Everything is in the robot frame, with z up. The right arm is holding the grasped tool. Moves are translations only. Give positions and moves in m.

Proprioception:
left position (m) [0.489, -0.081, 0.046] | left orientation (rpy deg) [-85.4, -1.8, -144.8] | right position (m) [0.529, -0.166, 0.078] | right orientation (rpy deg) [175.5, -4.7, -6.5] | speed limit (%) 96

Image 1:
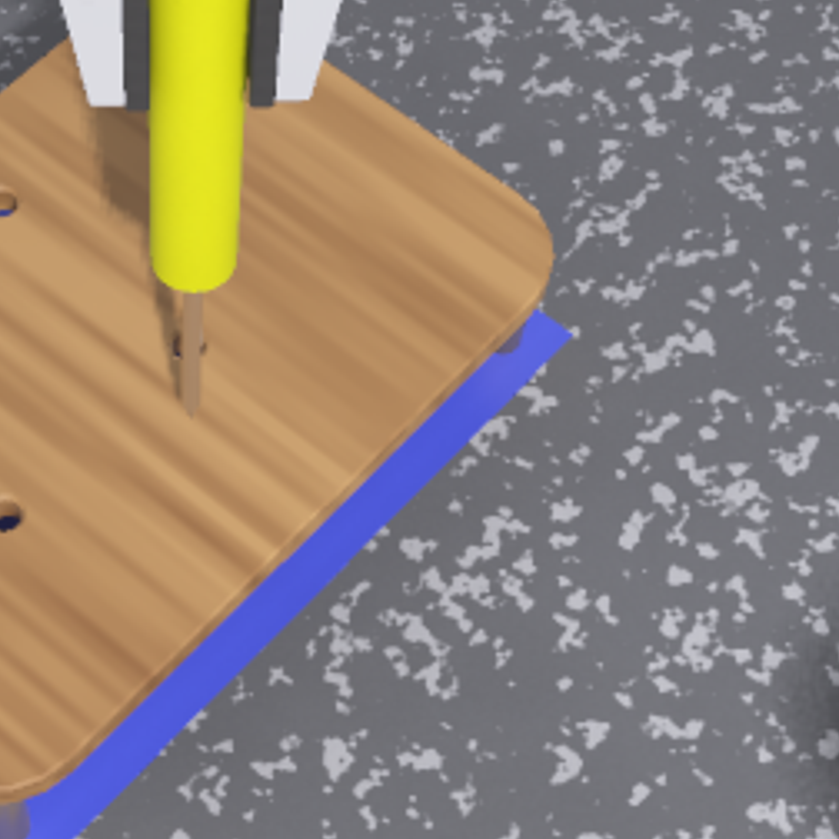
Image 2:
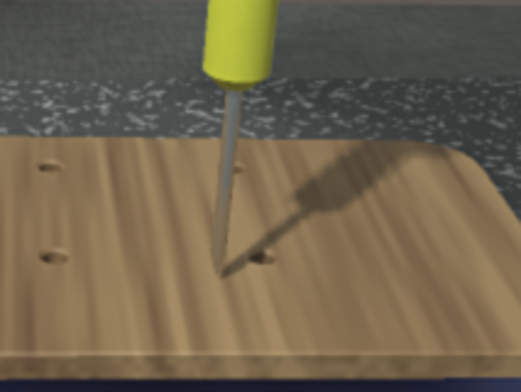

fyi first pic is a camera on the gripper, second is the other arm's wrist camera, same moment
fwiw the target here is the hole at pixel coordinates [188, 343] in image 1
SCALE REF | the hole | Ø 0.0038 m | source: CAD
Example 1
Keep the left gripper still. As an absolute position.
[0.489, -0.081, 0.046]
